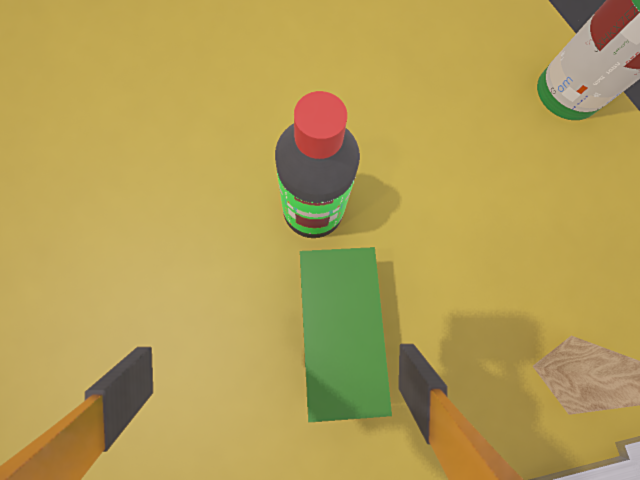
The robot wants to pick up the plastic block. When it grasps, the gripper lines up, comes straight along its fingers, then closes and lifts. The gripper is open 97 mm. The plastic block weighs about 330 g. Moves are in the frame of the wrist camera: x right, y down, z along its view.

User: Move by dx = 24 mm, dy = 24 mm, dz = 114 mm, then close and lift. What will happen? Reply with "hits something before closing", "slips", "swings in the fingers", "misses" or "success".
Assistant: success

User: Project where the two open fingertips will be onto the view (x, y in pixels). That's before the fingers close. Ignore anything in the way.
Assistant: [259, 349] and [399, 347]

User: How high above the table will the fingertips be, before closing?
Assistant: 49 mm

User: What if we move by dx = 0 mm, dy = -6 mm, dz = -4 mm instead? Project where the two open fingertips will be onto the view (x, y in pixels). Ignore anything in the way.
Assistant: [149, 357] and [400, 354]

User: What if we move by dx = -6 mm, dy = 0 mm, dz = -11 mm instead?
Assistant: [123, 380] and [388, 376]

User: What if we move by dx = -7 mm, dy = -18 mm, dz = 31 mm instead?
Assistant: [166, 309] and [371, 307]

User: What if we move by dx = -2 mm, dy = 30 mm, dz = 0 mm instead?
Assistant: [148, 445] and [393, 440]

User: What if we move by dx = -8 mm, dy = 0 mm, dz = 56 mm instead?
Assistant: [183, 334] and [362, 333]

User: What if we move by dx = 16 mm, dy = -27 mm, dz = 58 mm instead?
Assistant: [229, 283] and [406, 283]

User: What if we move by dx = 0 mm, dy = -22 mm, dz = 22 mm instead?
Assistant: [174, 304] and [388, 303]
